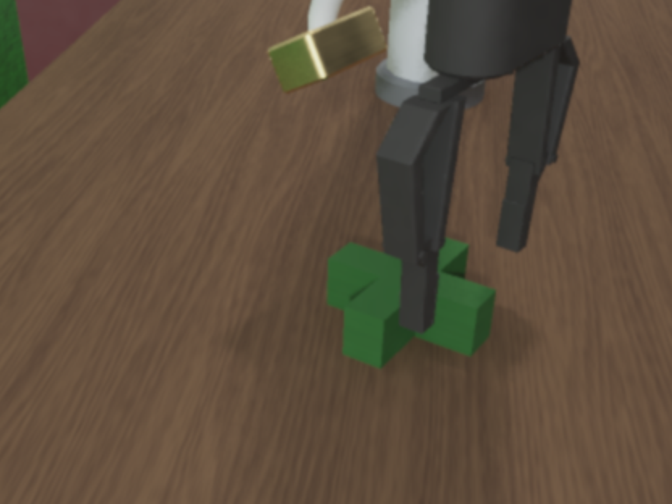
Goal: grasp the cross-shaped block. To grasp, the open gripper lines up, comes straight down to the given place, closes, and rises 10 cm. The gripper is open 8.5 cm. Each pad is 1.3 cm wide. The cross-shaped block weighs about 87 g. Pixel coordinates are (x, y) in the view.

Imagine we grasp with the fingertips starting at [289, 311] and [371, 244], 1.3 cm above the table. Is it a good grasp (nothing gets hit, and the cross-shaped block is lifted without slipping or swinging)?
Yes.
